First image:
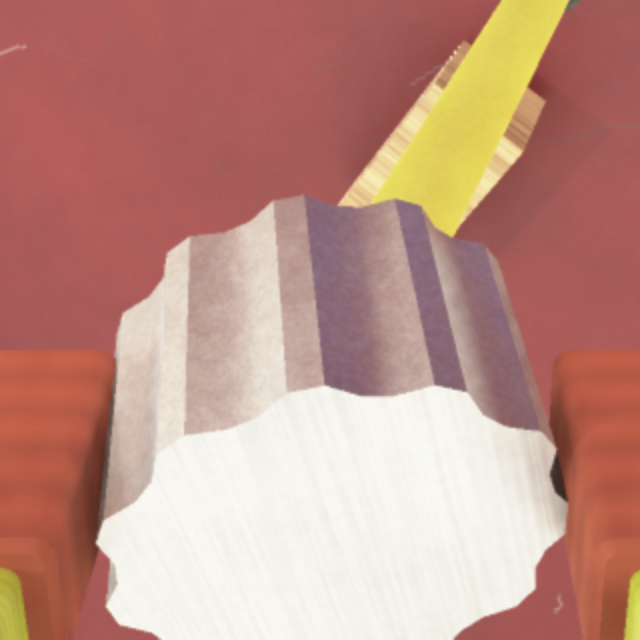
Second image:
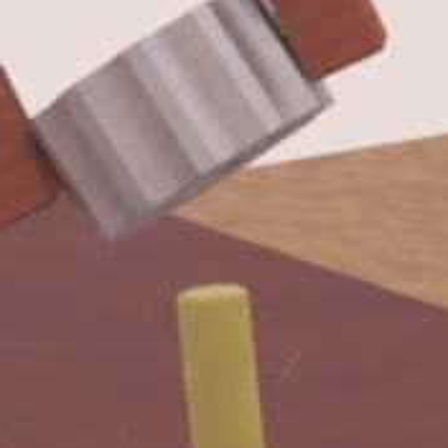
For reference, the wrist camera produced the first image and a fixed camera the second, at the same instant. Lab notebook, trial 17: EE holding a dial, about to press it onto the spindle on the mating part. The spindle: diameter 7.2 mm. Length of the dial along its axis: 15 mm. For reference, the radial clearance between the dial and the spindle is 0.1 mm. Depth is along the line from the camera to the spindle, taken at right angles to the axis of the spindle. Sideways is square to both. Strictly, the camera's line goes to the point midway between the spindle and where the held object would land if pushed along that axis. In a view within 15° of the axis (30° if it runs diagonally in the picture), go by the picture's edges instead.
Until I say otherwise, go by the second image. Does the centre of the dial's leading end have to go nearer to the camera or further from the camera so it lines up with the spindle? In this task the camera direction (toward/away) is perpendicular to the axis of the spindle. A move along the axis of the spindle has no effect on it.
nearer
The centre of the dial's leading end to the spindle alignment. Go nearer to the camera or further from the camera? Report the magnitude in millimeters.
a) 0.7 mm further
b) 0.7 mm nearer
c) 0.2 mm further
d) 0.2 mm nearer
b
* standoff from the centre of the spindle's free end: 12.0 mm
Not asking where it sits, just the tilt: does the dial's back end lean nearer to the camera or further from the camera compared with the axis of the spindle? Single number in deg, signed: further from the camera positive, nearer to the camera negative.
13
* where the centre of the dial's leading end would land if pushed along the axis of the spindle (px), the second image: [229, 288]
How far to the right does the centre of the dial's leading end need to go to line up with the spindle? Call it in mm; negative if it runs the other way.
-1.9
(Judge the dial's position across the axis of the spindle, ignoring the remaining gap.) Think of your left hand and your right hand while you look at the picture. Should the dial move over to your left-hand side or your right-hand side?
It should move over to the left-hand side.
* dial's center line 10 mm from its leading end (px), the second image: [164, 93]
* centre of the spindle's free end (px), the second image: [211, 291]
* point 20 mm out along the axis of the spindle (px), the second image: [190, 101]
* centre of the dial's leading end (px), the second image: [217, 174]
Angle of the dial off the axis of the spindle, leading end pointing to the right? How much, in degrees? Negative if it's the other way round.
26
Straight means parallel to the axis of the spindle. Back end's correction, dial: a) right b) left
a
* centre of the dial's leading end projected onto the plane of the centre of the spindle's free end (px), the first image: [377, 249]
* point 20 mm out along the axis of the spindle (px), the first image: [296, 423]
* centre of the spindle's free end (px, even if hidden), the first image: [398, 244]
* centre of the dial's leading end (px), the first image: [319, 345]
